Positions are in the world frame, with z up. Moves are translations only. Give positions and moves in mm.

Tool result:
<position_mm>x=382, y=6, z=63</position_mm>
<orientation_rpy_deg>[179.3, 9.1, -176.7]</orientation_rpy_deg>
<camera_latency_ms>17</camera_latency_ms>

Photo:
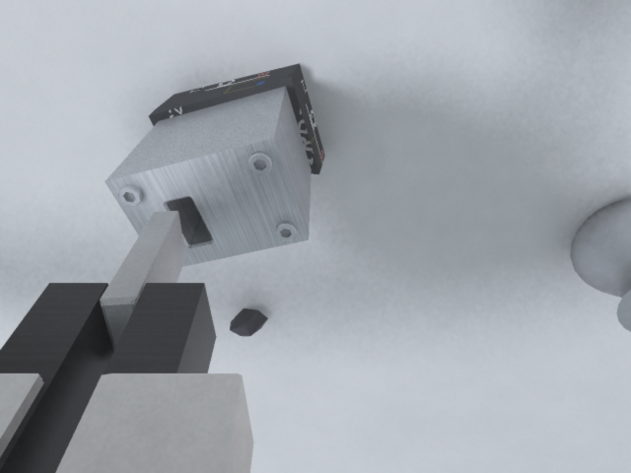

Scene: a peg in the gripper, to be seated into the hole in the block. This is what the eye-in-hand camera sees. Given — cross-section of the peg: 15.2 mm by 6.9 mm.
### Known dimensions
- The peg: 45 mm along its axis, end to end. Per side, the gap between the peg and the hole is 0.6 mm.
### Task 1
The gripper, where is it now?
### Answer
x=382, y=6, z=63
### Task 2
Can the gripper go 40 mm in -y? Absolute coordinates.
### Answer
x=382, y=-34, z=63
